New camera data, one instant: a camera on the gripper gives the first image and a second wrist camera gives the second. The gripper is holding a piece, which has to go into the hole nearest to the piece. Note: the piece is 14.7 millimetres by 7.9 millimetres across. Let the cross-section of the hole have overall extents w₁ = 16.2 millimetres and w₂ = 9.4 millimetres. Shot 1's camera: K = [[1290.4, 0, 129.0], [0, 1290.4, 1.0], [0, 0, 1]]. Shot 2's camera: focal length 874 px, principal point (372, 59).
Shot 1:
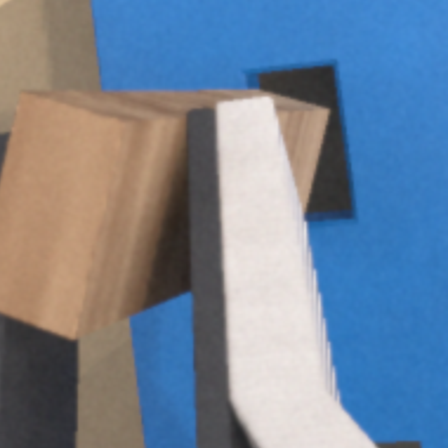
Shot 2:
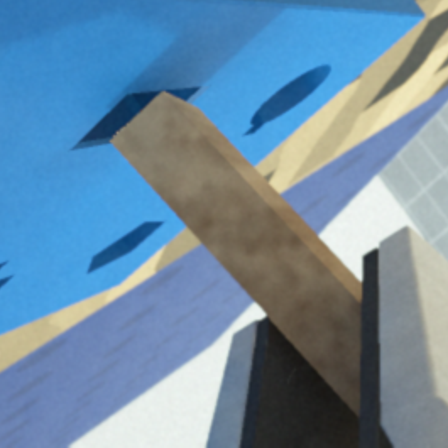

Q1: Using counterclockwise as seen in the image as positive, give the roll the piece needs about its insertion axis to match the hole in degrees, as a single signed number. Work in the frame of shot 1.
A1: 21
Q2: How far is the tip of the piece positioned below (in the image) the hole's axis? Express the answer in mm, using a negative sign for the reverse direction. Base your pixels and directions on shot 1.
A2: 2.1
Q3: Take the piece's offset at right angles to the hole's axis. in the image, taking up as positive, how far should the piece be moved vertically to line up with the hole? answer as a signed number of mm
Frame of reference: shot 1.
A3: +2.1 mm
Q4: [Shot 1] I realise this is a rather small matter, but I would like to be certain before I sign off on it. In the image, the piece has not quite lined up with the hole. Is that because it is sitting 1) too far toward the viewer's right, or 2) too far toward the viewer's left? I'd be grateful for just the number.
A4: 2
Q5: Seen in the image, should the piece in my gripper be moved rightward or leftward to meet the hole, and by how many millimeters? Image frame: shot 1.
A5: Rightward, 1.8 mm
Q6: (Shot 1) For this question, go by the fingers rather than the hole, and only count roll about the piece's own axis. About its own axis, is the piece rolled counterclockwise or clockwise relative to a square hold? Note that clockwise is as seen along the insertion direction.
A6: Clockwise
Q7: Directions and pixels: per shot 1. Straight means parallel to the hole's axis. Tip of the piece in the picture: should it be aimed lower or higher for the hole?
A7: higher
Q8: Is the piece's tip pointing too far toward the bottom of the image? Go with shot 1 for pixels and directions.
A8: Yes
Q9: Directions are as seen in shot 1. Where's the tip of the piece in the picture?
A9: (277, 168)
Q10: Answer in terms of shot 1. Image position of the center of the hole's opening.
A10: (298, 146)
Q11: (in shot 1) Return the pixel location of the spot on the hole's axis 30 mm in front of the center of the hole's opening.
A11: (241, 183)
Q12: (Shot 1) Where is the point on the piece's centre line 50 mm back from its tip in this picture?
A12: (64, 210)
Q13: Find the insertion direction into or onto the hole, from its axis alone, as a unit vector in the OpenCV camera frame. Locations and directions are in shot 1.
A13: [0.28, 0.00, 0.96]
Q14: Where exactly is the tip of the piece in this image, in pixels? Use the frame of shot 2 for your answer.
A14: (156, 122)
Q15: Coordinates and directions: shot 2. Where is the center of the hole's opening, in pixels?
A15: (144, 116)
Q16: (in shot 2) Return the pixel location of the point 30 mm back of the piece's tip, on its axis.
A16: (331, 312)
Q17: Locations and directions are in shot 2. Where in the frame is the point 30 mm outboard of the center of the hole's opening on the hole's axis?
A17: (286, 323)
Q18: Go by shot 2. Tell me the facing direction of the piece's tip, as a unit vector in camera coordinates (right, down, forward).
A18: [-0.70, -0.70, 0.18]
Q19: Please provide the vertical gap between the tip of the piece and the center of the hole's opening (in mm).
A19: 2.3 mm
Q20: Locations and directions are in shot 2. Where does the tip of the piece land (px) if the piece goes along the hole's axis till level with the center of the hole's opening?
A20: (145, 106)
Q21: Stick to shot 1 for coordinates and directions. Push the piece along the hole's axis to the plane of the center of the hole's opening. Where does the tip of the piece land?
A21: (280, 165)
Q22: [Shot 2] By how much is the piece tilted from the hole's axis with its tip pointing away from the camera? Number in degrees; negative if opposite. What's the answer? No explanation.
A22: 0
